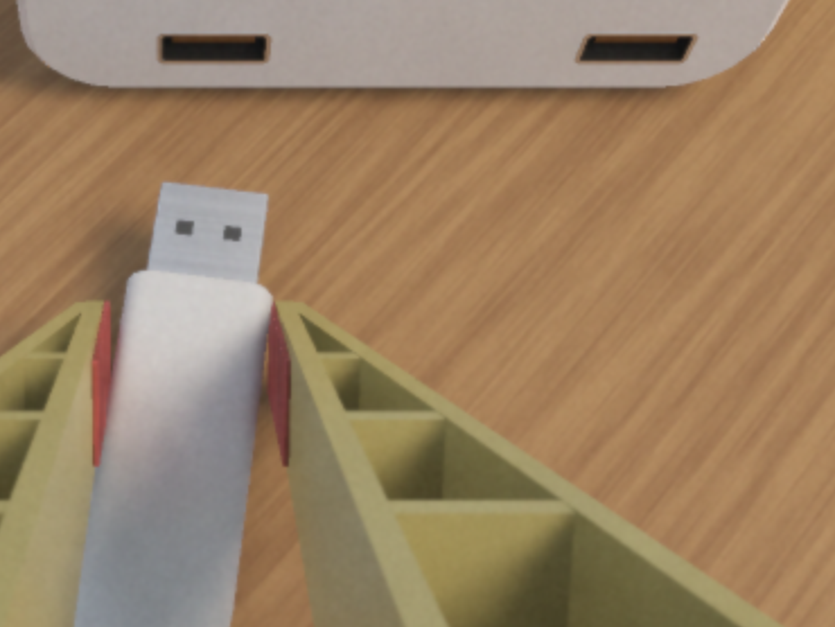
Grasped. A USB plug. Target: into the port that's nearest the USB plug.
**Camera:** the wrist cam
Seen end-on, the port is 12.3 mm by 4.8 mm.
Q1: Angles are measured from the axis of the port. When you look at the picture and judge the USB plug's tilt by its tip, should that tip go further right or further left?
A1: The tip should go further left.

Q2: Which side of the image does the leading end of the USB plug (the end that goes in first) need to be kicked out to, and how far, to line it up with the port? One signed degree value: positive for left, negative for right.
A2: 8°

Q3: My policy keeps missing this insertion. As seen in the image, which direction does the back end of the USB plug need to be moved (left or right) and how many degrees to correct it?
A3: Right, 8 degrees

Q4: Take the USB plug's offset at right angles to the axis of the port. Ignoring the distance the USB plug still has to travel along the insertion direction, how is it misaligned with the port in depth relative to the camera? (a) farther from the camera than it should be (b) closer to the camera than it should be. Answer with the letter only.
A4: a
